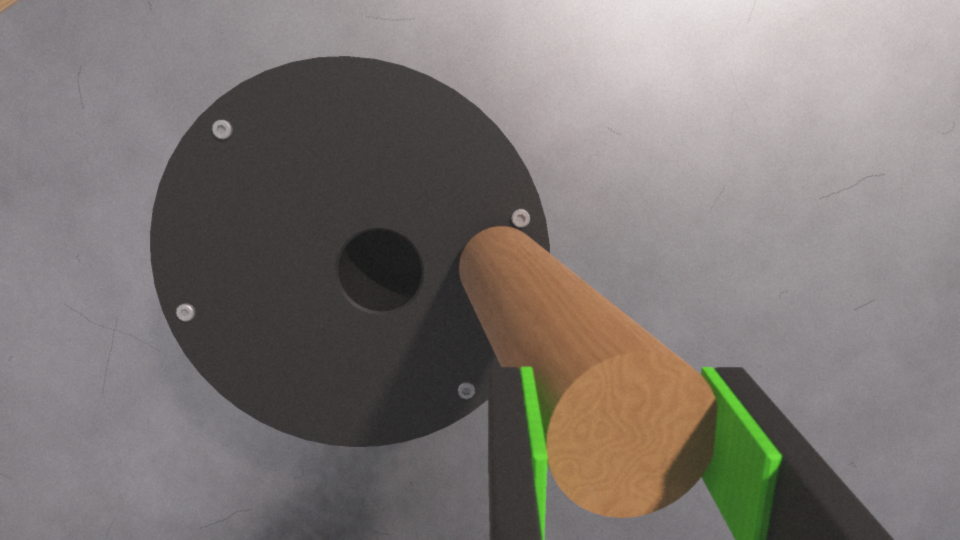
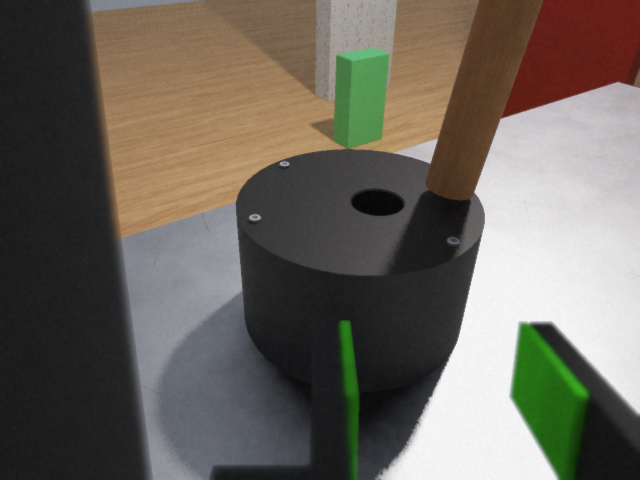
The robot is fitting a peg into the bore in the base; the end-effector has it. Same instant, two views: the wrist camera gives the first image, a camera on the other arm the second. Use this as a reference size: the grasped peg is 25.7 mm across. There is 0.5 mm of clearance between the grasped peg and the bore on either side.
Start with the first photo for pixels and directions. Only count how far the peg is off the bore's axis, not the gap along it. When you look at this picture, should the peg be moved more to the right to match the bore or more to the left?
left
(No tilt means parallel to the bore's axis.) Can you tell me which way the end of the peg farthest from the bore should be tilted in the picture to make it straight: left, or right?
Left
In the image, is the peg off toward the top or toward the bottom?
Top
